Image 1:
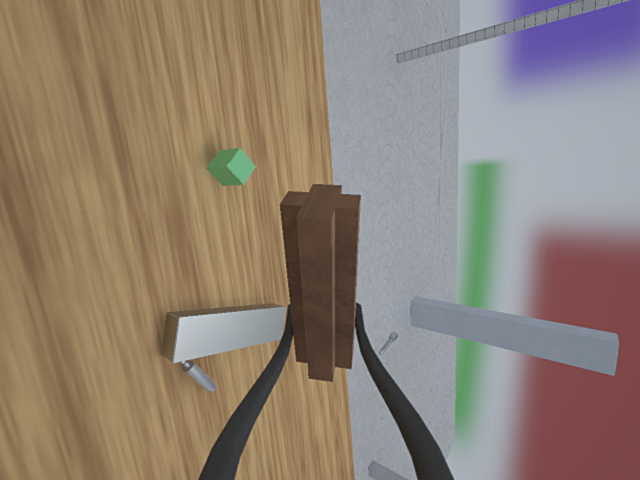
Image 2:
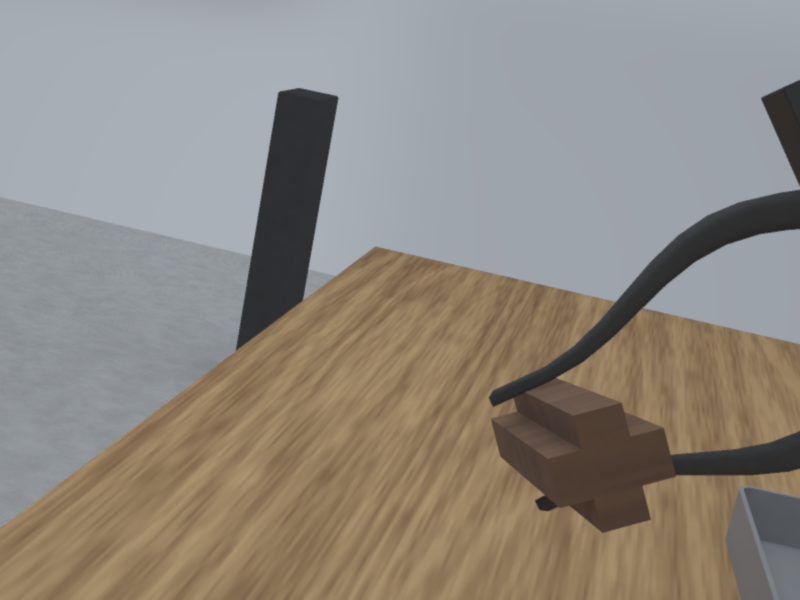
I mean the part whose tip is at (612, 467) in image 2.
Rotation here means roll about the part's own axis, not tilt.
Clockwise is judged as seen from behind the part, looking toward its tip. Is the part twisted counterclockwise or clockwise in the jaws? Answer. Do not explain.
counterclockwise
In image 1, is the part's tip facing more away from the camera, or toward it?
toward
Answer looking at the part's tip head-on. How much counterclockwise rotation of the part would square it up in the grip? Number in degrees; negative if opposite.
9.9
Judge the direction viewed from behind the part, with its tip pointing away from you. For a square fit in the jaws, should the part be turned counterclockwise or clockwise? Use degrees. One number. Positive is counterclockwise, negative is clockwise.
-9.9
